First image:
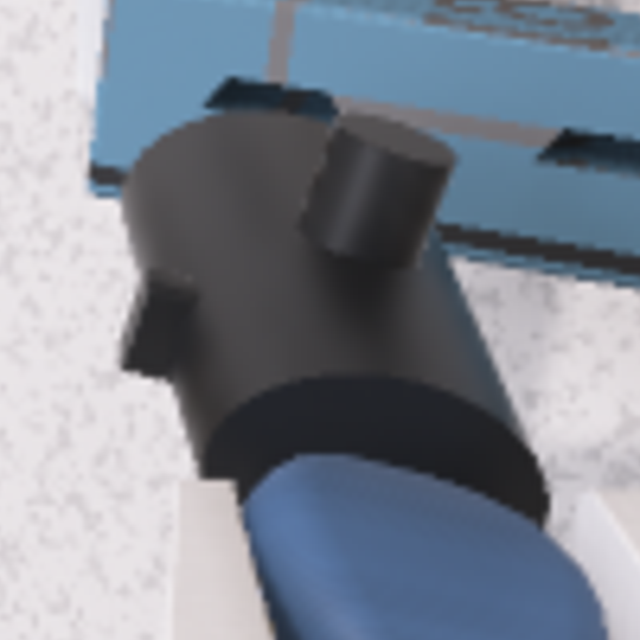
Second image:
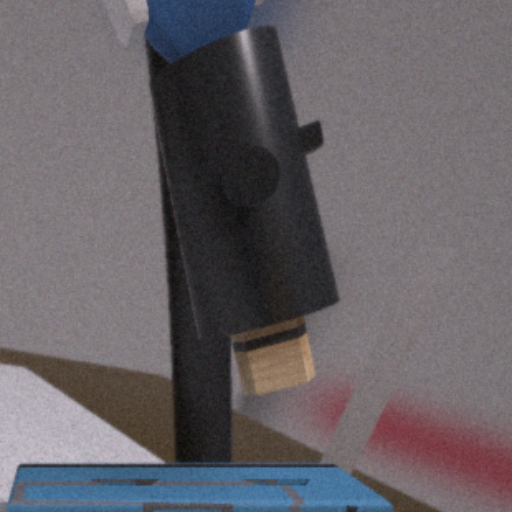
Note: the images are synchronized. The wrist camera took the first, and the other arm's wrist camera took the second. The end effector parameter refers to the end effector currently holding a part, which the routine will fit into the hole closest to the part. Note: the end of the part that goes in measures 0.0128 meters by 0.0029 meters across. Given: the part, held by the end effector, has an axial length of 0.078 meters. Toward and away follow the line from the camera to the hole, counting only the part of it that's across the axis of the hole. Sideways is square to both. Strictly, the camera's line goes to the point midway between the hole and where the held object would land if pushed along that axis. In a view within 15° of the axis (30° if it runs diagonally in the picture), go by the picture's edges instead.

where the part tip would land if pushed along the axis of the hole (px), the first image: (291, 111)
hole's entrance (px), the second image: (278, 482)

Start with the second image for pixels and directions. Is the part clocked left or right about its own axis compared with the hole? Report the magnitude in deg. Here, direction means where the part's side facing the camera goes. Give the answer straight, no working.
11° left
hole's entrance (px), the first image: (276, 102)
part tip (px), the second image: (280, 387)
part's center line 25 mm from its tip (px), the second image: (251, 250)
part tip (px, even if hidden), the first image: (255, 165)
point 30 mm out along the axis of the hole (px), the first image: (211, 194)
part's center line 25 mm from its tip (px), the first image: (299, 284)
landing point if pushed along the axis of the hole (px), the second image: (269, 481)

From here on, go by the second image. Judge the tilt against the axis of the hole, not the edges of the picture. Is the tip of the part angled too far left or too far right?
Too far right
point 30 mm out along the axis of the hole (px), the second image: (297, 323)
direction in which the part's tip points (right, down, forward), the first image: [0.02, -0.38, 0.93]
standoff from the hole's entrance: 18.4 mm

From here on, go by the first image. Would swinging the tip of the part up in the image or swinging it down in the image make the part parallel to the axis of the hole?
down

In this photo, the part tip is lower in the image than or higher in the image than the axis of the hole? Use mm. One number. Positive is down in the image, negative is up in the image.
0.7

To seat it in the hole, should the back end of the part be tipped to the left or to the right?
left

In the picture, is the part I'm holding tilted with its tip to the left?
Yes
